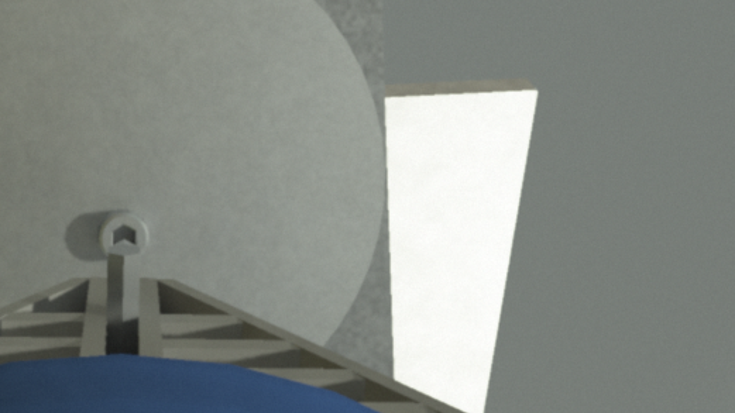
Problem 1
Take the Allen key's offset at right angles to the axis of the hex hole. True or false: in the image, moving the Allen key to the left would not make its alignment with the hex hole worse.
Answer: False
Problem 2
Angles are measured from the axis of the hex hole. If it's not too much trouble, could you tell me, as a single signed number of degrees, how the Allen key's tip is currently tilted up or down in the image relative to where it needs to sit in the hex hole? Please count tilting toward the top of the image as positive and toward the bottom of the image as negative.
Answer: +9°
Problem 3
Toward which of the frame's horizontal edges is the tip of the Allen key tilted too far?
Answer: Toward the top edge
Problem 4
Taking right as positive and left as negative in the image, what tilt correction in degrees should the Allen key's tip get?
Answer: -4°
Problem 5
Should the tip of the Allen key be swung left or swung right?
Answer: It should be swung left.
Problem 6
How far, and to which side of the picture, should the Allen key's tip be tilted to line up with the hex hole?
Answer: 4° to the left
